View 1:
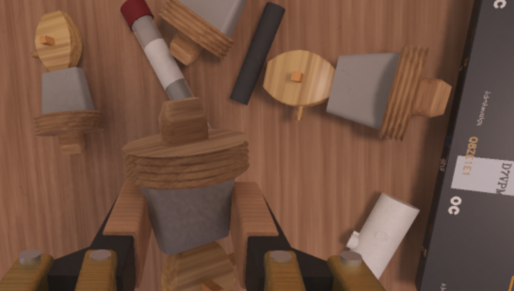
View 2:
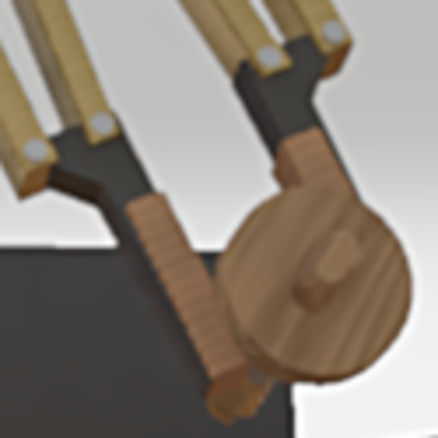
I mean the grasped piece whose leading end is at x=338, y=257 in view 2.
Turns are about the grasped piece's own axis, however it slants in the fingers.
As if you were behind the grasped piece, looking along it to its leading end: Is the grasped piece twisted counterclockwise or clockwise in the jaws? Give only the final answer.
Clockwise
